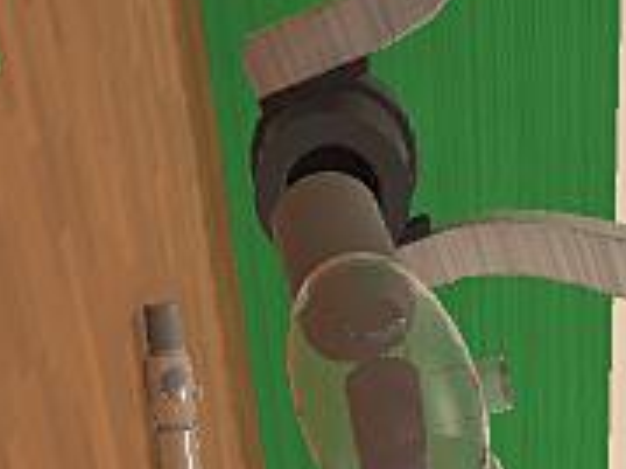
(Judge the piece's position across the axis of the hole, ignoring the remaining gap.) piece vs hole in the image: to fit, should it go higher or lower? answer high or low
low
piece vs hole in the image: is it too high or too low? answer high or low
high
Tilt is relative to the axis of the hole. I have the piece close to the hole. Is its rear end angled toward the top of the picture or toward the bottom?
Bottom
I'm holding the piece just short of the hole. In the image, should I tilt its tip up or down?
Down
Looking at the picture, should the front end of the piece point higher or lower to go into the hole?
lower
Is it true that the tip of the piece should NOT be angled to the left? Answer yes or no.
yes
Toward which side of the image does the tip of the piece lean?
Left
